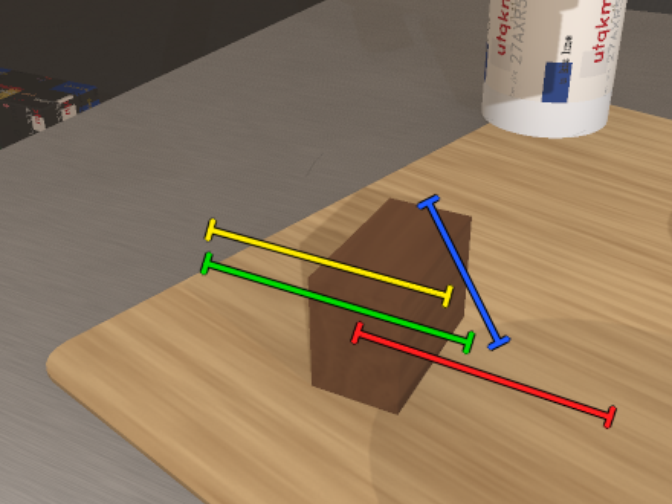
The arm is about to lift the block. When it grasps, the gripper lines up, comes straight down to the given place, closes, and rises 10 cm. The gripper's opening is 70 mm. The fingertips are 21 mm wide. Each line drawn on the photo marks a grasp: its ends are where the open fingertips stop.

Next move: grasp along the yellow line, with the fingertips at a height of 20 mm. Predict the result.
It's held firmly, and lifts cleanly.
